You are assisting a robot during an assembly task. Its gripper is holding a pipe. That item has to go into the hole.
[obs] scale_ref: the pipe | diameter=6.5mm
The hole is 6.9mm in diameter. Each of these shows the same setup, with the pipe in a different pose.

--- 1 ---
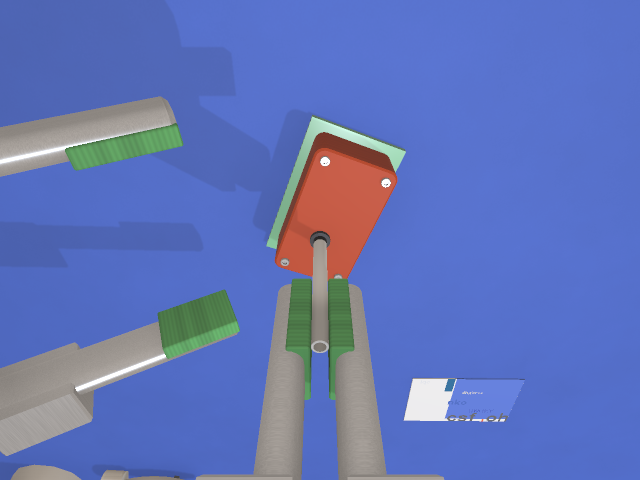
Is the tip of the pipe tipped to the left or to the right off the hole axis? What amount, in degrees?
0°
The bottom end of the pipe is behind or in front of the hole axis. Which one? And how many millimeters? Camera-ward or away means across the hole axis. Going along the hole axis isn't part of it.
0.0 mm
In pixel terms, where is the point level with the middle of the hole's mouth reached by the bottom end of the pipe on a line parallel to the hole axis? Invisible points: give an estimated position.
[320, 241]

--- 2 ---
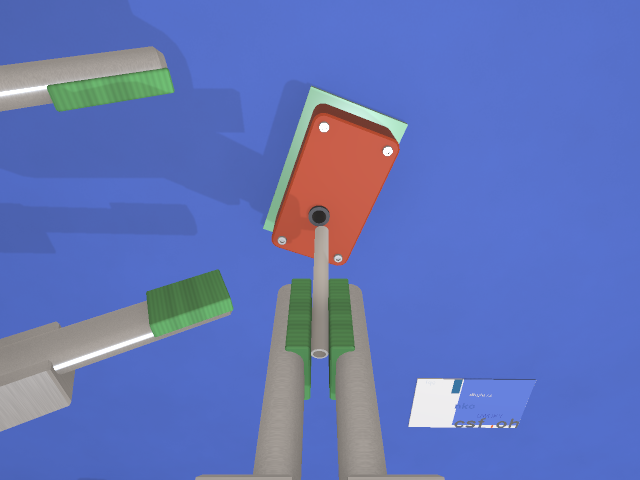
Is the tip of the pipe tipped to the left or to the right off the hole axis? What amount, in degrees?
Right, 1°
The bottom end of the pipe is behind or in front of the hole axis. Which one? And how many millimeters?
Behind, 6.6 mm
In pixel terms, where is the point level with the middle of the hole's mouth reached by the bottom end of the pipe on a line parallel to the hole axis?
[321, 229]

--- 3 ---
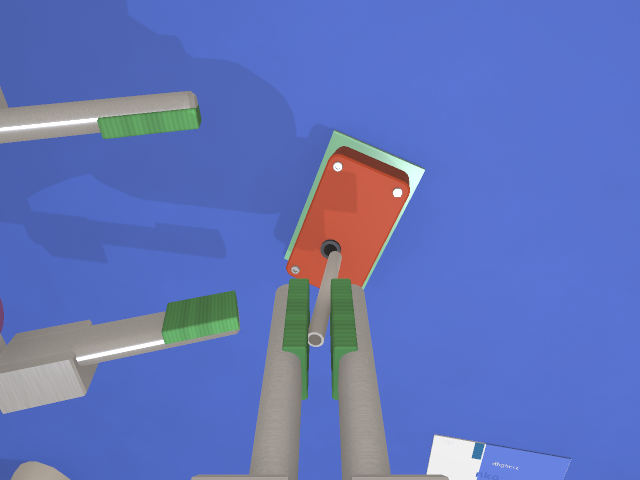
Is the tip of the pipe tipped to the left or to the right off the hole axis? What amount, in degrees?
Left, 3°
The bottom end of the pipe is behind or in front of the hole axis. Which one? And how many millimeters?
Behind, 2.3 mm
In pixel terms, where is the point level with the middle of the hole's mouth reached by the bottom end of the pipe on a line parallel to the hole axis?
[335, 256]
